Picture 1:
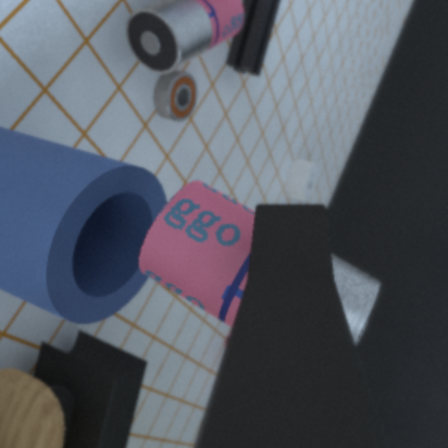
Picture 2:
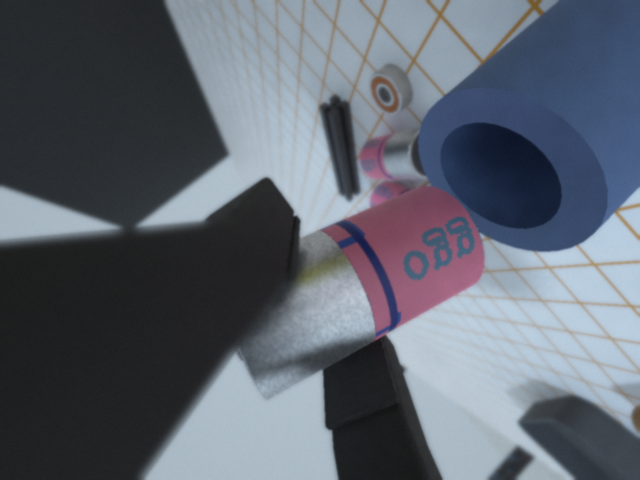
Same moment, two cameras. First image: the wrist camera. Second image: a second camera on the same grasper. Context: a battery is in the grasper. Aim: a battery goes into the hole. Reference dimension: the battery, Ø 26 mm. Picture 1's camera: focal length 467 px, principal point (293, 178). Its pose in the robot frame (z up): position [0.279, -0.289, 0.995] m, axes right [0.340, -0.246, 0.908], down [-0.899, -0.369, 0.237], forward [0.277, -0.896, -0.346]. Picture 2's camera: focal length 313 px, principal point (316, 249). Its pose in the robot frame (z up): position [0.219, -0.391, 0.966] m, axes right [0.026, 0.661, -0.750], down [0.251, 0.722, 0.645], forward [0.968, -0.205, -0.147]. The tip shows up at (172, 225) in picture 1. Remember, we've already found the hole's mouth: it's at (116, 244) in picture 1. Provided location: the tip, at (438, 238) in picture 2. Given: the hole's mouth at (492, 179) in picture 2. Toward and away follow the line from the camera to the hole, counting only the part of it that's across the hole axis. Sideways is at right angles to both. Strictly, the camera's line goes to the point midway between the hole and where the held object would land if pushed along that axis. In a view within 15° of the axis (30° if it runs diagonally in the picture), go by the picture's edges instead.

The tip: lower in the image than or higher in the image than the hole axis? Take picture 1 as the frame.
higher

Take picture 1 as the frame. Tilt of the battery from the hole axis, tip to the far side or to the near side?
near side

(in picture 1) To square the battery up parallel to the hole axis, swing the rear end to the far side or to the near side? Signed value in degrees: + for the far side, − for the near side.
-14

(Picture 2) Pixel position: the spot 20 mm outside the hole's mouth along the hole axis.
(427, 238)

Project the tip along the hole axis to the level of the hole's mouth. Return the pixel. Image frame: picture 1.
(127, 211)

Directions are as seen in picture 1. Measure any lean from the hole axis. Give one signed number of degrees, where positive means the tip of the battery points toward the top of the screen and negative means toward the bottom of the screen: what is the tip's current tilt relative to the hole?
11

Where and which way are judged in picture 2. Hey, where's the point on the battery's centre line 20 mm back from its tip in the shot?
(367, 273)

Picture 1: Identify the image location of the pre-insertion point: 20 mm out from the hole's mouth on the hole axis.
(181, 268)

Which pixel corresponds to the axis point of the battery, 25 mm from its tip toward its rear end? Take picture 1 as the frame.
(260, 277)

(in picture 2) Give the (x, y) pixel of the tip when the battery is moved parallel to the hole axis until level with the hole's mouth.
(479, 201)

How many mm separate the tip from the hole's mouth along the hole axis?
14.0 mm
